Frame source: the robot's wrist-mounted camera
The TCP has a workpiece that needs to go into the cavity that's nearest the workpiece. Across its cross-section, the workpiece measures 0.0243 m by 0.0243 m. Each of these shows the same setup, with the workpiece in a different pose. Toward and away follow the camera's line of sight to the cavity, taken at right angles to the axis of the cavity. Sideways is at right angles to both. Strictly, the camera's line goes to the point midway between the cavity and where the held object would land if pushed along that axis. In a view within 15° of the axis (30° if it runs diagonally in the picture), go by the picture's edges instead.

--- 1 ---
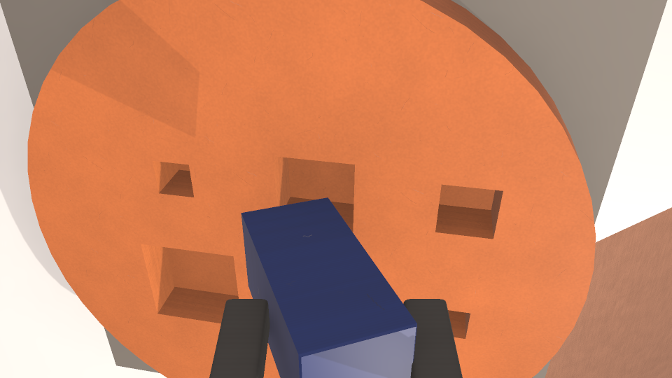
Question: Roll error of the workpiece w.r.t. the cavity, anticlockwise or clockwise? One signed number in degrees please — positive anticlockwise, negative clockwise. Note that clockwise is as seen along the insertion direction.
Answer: 0
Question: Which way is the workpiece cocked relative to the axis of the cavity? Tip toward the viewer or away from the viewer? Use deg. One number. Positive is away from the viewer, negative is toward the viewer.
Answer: +16
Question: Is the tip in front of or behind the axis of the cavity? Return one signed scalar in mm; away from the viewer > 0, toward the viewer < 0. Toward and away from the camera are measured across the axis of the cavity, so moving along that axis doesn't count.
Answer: +3.0
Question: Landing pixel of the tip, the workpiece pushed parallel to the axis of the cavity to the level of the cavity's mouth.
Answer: (305,199)
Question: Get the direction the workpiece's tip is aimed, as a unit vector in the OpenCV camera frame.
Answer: [-0.34, -0.45, 0.83]
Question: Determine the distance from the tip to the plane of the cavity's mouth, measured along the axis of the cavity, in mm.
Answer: 21.5 mm

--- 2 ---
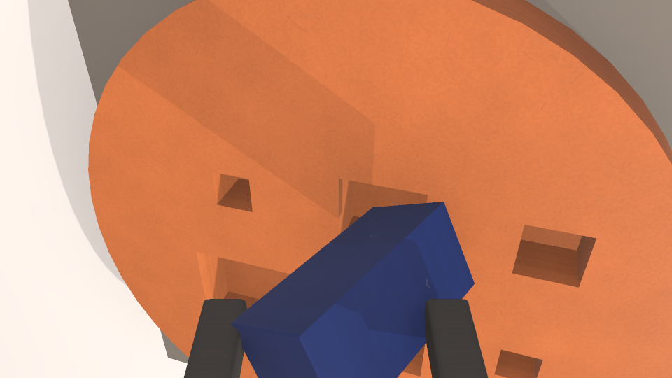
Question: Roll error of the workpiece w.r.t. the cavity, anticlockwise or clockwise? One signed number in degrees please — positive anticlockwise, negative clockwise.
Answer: +29
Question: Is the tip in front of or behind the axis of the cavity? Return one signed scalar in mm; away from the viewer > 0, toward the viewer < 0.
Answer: -3.2
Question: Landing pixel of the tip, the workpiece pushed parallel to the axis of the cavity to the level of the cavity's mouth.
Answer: (426,229)
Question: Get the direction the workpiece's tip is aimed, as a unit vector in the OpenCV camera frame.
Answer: [0.62, -0.45, 0.64]
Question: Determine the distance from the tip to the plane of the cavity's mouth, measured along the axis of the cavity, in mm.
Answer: 6.1 mm

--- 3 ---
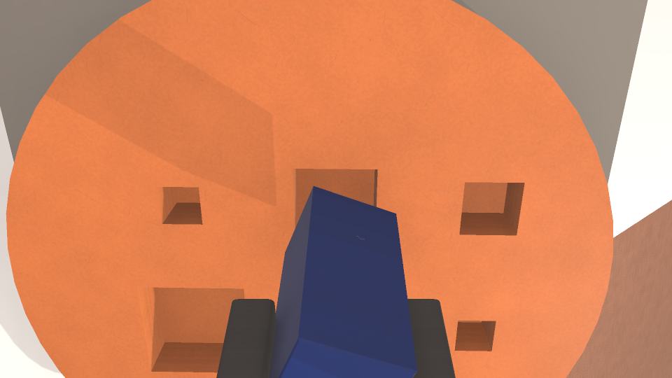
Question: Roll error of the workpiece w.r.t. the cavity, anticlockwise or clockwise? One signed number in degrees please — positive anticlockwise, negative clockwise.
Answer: -21
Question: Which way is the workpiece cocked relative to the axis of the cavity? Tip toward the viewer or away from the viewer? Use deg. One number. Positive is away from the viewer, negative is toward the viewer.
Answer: -8
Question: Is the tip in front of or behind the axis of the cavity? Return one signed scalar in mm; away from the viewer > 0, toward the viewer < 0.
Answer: +2.1
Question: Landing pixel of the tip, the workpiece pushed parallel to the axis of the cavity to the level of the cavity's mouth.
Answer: (339,214)
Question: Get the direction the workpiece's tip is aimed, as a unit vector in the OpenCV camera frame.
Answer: [0.02, -0.53, 0.85]
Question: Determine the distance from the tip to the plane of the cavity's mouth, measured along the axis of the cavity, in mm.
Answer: 11.8 mm

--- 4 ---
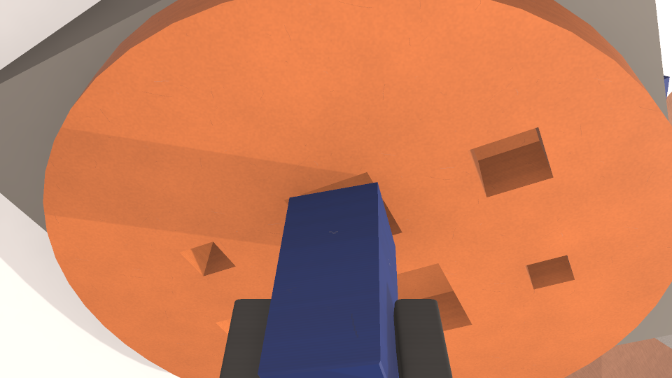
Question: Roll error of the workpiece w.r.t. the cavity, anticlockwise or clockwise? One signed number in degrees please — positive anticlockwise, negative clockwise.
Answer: -11
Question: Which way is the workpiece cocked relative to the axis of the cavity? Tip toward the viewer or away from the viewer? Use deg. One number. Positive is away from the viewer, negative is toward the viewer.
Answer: +3
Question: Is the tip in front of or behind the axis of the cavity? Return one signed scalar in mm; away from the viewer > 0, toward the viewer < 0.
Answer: 0.0
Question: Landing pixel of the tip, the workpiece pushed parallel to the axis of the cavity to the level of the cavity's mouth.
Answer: (344,216)
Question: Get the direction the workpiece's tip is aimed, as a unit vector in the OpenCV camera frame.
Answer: [0.05, -0.63, 0.78]
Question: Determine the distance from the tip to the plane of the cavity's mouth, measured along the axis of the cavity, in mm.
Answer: 2.1 mm

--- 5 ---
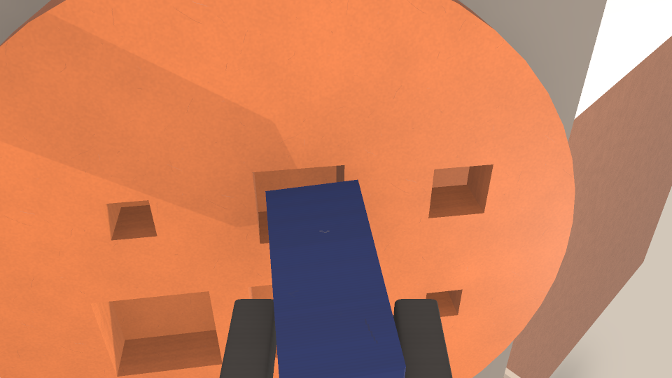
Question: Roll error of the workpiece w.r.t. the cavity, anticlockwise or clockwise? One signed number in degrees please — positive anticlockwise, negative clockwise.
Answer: +3
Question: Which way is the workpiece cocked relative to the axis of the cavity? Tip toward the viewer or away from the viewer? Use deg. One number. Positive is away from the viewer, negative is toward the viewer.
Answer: -9
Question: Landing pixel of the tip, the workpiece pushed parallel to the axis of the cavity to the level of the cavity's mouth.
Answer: (312,204)
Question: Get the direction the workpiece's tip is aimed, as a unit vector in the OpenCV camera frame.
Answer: [-0.14, -0.68, 0.72]
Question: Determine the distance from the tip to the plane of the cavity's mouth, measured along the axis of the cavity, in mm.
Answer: 5.6 mm

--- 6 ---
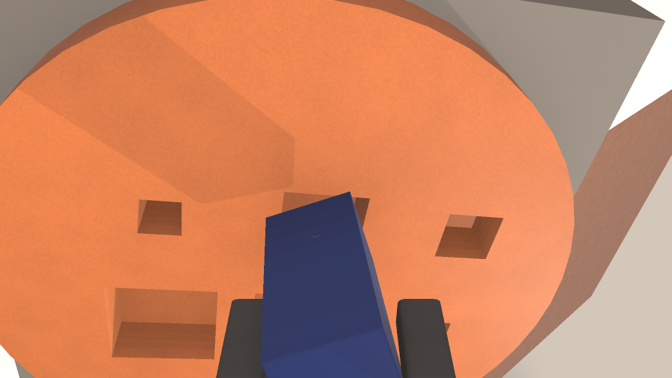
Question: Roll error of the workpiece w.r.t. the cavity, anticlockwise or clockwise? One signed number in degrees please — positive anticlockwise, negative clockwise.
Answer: +25
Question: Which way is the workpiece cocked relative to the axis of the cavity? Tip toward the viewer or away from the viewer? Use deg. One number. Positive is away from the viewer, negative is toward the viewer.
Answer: +8
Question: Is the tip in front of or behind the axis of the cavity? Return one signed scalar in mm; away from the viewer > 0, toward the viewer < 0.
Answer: -3.2
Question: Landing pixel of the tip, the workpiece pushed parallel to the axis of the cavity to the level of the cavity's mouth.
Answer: (319,220)
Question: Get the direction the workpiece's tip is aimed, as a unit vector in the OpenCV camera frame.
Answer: [-0.09, -0.47, 0.88]
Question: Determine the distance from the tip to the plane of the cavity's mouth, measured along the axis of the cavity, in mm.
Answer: 8.1 mm

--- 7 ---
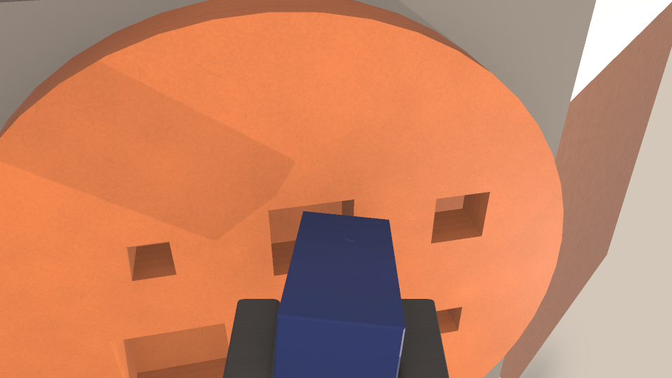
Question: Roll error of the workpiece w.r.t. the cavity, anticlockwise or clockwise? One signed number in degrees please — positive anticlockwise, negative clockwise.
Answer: -7
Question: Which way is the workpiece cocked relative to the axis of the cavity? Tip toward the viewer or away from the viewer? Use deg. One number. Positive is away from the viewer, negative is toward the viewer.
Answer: +18
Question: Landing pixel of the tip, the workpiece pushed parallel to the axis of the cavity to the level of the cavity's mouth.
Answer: (335,235)
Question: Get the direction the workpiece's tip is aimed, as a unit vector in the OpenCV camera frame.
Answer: [0.03, -0.33, 0.94]
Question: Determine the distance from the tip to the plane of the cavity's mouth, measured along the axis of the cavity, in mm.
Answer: 8.5 mm

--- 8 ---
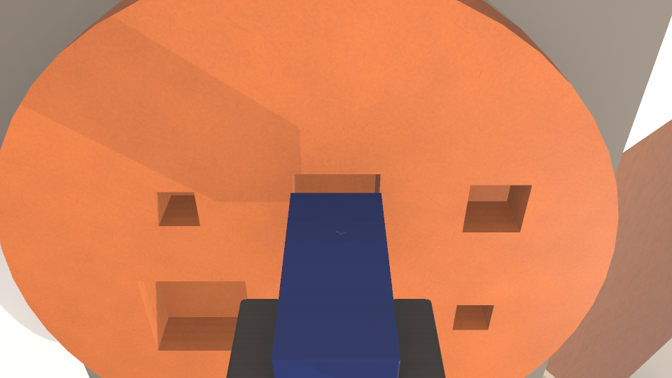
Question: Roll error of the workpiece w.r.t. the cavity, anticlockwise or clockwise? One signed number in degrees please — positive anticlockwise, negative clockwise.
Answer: 0
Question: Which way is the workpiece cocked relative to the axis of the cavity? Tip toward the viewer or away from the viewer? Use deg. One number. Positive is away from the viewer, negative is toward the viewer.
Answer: 0
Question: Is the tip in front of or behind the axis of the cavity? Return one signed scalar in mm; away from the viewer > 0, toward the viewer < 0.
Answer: 0.0
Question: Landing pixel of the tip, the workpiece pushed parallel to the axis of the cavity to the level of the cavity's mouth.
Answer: (336,209)
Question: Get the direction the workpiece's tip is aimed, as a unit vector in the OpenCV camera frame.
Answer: [0.00, -0.58, 0.81]
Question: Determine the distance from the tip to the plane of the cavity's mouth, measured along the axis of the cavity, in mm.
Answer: 8.0 mm
